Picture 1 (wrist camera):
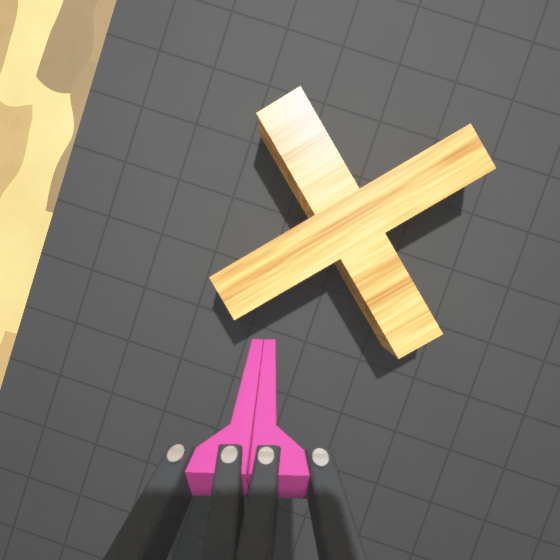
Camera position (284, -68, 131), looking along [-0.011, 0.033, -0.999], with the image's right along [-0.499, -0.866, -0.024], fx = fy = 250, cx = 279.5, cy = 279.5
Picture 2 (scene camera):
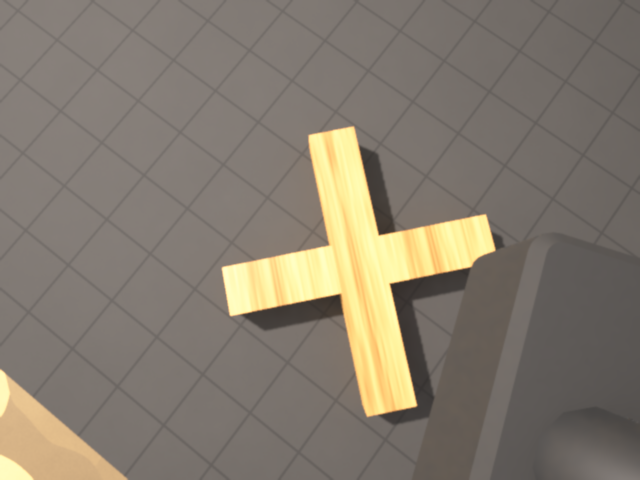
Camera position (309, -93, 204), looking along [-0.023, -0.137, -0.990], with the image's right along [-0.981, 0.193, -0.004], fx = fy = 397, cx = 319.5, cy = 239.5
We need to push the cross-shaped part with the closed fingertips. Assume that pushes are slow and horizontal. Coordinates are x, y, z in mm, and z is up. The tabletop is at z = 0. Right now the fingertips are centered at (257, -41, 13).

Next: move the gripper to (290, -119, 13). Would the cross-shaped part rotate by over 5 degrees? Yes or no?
Yes

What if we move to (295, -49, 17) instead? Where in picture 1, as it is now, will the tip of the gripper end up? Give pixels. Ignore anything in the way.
(237, 272)

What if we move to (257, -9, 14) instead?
(205, 383)

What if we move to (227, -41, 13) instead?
(295, 403)

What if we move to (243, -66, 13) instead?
(324, 351)
